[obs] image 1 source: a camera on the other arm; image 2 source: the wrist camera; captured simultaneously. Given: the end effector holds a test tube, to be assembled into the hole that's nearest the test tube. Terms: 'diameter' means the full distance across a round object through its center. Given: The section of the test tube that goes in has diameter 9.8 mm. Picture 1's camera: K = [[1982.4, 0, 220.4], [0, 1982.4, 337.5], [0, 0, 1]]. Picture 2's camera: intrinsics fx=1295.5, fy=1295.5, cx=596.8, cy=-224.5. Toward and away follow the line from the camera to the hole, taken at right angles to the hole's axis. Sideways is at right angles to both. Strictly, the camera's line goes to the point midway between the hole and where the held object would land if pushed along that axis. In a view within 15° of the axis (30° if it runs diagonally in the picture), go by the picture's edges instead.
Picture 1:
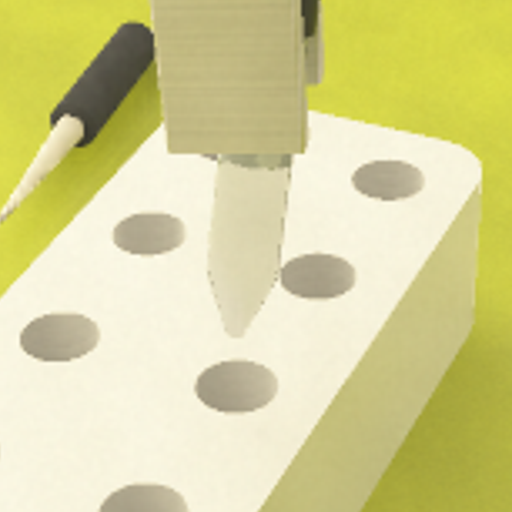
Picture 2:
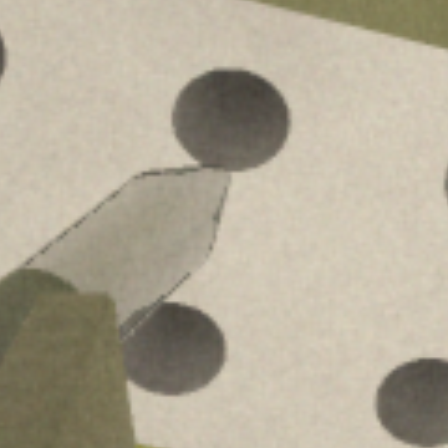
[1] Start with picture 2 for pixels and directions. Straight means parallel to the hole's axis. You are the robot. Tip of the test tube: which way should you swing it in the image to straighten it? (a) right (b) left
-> b
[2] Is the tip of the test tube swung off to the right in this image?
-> Yes.
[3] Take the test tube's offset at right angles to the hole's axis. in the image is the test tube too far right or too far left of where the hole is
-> too far right
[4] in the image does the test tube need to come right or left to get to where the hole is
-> left
